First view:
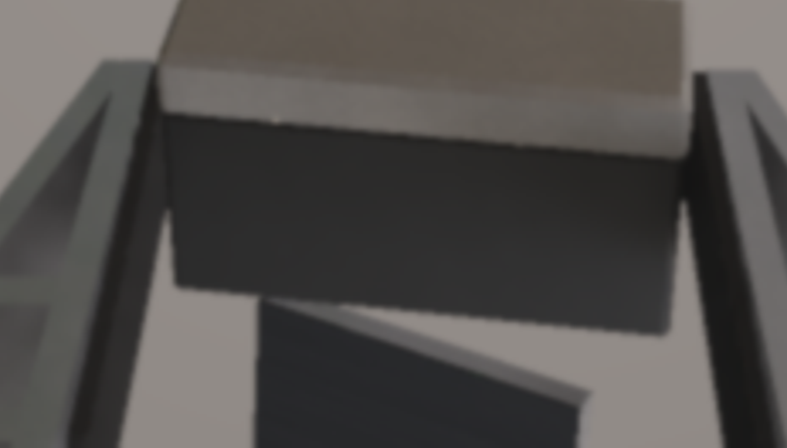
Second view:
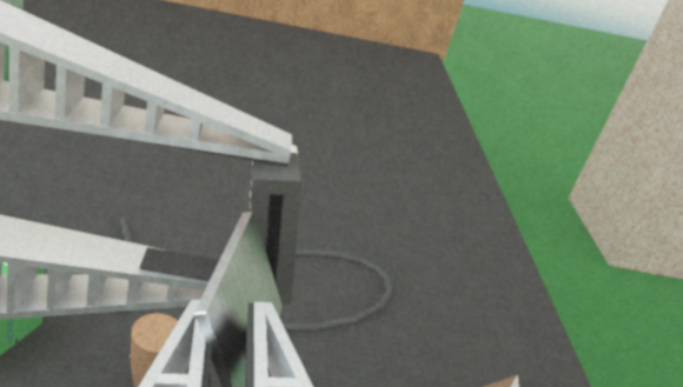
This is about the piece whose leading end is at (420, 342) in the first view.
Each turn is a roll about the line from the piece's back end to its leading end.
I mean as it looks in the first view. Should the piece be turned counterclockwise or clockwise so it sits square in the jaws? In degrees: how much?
counterclockwise, 19.1 degrees
